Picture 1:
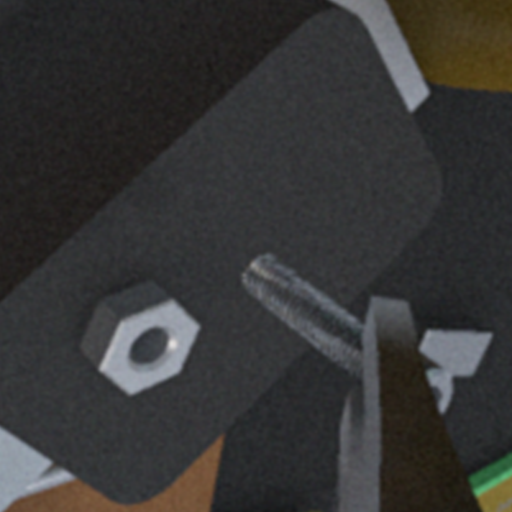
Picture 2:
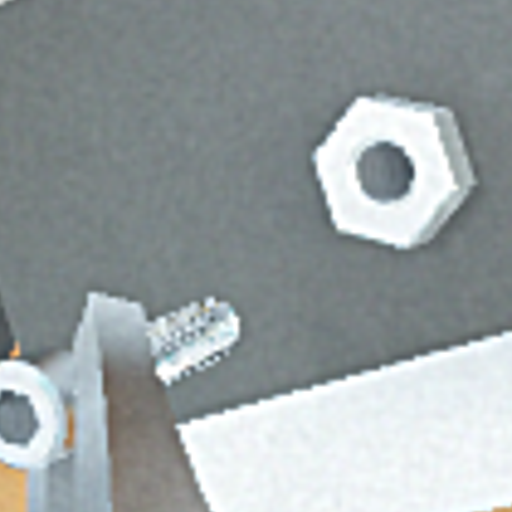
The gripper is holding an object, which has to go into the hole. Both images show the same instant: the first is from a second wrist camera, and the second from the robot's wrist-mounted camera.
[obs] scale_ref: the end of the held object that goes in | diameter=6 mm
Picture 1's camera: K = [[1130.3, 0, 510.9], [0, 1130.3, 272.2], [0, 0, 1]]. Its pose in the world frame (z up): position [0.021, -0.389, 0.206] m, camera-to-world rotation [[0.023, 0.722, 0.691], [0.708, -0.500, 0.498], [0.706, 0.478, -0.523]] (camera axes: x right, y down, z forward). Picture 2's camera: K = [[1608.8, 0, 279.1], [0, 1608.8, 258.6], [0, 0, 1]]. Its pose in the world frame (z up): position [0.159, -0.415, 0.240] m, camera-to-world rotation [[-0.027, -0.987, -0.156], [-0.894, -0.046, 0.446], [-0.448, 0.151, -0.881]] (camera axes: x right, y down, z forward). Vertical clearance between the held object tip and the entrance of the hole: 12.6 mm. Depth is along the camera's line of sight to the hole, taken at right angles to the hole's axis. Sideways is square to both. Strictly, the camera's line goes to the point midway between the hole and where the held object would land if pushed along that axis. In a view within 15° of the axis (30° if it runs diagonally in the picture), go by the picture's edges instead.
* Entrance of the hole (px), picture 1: (152, 348)
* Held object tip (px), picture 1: (260, 272)
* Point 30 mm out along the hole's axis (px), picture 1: (275, 466)
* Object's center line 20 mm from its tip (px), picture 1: (352, 345)
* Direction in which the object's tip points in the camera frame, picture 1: [-0.70, -0.46, 0.54]
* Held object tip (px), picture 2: (214, 327)
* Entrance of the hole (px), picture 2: (381, 173)
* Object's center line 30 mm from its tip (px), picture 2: (44, 404)
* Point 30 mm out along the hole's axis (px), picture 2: (245, 210)
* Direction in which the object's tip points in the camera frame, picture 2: [0.44, -0.18, 0.88]
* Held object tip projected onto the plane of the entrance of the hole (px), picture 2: (271, 305)
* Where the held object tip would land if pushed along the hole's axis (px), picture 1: (208, 230)
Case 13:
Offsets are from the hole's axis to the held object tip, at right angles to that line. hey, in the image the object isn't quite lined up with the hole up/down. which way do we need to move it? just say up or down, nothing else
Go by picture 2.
up
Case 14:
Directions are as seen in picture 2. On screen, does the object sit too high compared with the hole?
No
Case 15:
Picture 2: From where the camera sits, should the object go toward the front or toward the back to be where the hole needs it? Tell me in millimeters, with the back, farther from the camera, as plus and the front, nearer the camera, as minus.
-17.2 mm
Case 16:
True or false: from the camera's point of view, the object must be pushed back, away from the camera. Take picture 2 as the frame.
False
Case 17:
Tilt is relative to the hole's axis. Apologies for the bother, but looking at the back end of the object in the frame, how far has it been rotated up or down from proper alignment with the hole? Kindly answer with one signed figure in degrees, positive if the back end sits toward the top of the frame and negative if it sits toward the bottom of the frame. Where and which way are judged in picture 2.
-2°
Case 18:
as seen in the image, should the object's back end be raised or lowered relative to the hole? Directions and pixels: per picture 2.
it should be raised.
